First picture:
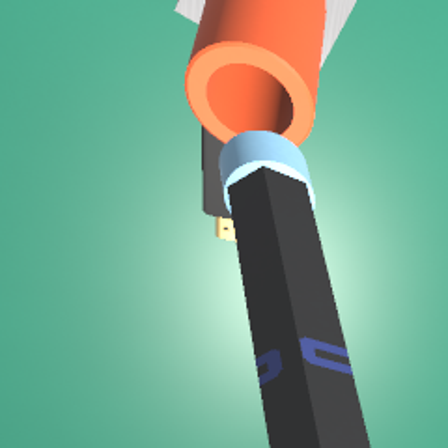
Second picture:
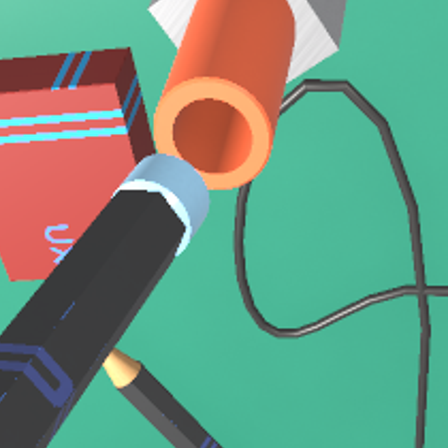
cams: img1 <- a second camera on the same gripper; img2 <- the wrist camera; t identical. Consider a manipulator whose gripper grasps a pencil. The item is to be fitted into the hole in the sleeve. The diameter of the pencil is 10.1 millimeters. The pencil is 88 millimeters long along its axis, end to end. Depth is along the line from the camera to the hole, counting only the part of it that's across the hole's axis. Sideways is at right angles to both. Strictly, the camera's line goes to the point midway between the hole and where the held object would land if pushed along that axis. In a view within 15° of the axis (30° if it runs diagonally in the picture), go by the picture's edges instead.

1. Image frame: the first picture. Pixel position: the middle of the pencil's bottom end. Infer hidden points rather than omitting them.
x=263, y=163
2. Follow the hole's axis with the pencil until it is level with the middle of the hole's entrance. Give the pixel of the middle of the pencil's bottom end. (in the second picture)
x=192, y=128
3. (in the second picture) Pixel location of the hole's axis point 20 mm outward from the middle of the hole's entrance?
x=187, y=224
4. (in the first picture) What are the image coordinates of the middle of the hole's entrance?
x=250, y=102
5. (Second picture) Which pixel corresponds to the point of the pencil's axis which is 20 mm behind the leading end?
x=109, y=276
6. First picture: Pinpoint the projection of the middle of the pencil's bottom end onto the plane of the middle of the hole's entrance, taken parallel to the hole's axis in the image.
x=273, y=104
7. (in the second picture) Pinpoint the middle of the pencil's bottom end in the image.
x=173, y=190
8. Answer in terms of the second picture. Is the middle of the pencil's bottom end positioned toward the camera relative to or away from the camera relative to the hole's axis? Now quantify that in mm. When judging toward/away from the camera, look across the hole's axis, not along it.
0.2 mm toward
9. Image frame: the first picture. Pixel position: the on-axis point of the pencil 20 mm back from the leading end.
x=282, y=259
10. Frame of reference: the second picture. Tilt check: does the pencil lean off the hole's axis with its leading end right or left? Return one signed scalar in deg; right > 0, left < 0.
+11
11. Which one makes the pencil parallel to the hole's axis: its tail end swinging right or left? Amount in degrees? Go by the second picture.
11 deg right
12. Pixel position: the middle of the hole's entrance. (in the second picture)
x=212, y=137
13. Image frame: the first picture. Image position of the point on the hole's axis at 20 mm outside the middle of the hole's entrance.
x=234, y=187
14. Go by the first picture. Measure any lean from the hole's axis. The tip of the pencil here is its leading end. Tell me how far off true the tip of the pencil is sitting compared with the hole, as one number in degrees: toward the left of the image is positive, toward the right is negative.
10°
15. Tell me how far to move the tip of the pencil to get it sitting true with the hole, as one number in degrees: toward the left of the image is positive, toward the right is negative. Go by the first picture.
-10°
